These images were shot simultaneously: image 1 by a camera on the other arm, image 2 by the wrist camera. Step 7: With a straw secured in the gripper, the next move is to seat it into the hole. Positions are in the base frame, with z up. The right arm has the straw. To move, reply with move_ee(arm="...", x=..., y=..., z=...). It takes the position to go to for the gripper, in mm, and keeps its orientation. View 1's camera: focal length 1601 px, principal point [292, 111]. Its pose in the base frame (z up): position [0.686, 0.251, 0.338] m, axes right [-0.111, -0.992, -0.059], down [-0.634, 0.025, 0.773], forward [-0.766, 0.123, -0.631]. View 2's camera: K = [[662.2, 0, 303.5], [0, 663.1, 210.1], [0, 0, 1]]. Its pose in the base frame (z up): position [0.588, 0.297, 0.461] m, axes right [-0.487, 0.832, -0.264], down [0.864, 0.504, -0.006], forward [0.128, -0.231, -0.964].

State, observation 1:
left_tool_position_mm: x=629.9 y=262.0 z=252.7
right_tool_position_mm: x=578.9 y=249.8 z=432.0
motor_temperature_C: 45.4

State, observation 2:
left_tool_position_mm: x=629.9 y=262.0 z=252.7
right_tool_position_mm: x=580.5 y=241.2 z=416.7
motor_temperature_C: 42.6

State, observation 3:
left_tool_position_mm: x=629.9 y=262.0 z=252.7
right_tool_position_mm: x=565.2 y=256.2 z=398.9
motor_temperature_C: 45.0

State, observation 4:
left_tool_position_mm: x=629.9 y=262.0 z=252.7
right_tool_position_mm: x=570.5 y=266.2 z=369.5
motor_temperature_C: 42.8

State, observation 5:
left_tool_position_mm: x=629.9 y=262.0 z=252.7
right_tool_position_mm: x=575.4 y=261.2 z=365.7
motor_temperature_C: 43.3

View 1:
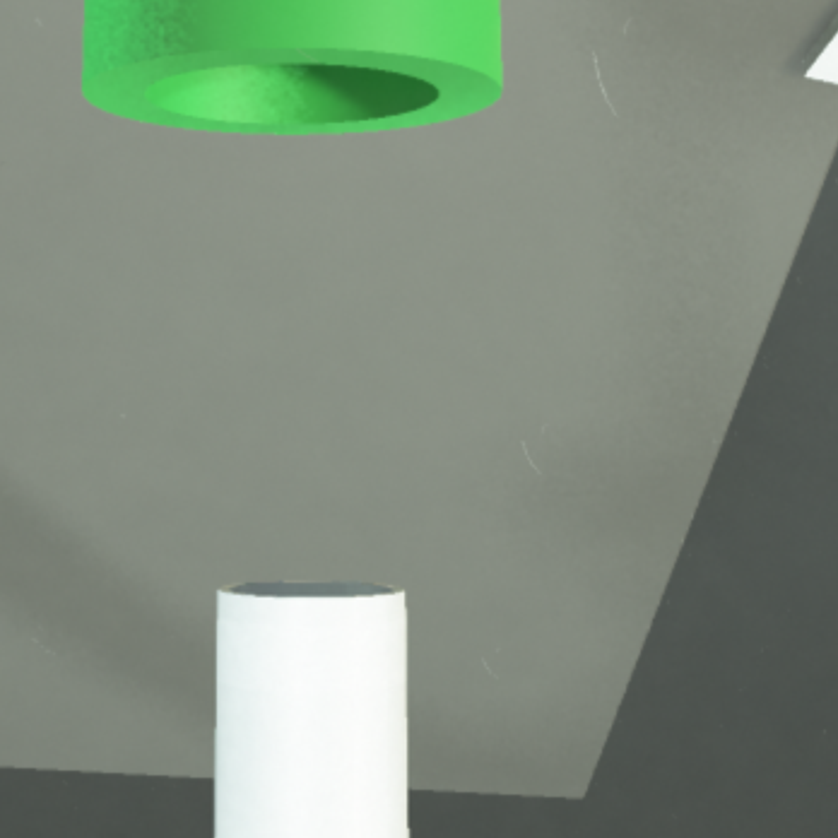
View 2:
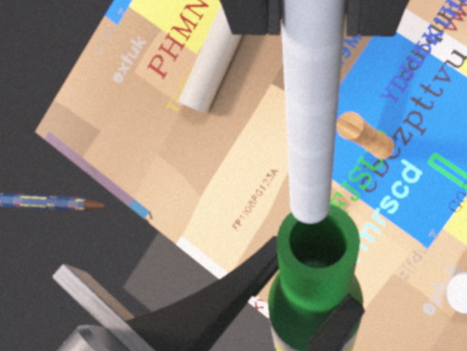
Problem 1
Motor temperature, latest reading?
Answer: 43.3 C
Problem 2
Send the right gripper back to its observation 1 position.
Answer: move_ee(arm="right", x=578.9, y=249.8, z=432.0)
